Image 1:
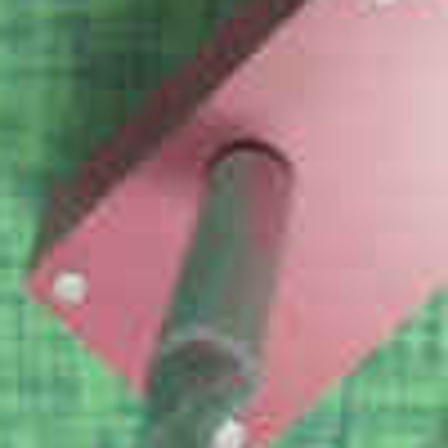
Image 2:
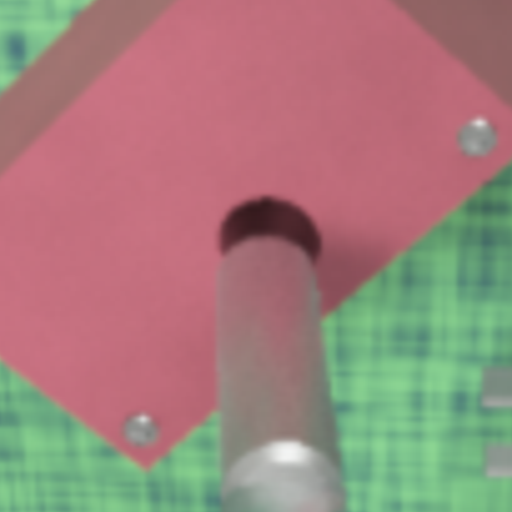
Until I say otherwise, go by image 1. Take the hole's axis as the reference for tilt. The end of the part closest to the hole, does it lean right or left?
It leans right.
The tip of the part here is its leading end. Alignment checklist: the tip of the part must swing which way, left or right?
left
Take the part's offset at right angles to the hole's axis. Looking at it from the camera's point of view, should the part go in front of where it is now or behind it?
behind
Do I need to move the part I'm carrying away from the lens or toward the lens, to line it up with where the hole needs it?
I need to move it away from the lens.
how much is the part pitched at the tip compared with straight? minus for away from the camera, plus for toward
+6.5°
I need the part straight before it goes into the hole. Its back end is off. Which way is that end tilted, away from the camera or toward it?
Away from the camera.
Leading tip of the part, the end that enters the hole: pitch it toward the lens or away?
Away
